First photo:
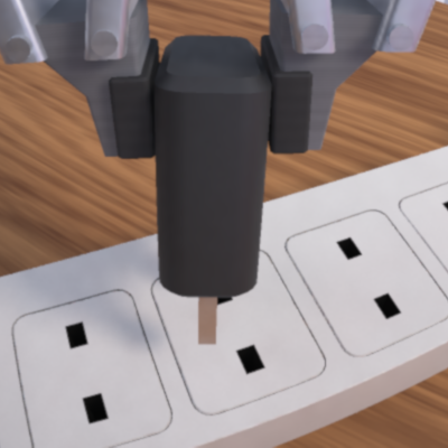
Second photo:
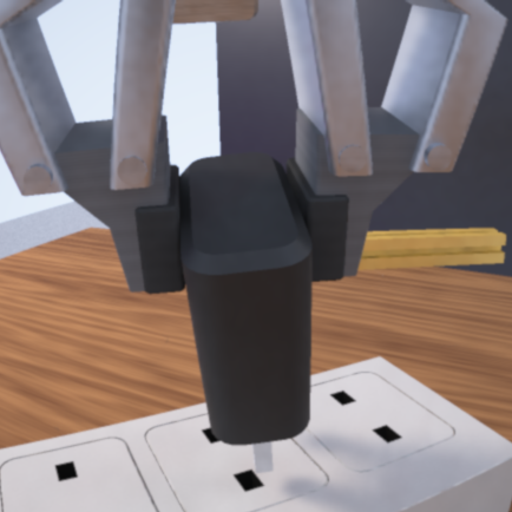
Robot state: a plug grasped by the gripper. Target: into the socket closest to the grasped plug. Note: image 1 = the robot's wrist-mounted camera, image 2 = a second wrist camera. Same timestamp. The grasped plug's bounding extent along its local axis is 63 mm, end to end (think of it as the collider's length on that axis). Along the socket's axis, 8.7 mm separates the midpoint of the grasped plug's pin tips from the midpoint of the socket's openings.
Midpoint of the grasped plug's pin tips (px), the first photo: (206, 306)
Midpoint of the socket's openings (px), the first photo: (234, 324)
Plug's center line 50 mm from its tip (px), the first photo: (210, 116)
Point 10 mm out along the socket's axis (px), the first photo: (234, 304)
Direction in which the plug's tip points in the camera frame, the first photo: [-0.04, 0.91, 0.42]
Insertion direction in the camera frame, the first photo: [0.01, 0.73, 0.68]
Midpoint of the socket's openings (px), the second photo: (230, 456)
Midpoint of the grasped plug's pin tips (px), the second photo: (256, 426)
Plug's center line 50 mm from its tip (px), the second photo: (242, 258)
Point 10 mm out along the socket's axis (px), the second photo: (228, 423)
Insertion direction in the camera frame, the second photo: [0.03, 0.94, 0.35]
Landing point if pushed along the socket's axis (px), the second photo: (258, 454)
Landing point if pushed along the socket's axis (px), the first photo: (207, 324)
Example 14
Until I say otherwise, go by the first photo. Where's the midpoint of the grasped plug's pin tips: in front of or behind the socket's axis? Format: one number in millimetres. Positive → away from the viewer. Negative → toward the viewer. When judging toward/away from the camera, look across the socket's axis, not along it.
1
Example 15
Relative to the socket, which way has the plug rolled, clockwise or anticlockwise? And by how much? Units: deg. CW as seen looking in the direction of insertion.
Clockwise, 19°
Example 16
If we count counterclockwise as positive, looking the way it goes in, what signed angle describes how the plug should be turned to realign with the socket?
19°
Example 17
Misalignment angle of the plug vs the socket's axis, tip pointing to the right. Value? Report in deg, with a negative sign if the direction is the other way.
-4
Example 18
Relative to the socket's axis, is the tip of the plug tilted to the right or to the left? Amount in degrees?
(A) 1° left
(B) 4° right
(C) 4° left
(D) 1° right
C
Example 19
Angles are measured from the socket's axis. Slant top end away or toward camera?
toward
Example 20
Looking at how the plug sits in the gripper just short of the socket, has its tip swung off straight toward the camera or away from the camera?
Its tip has swung 18° toward the camera.
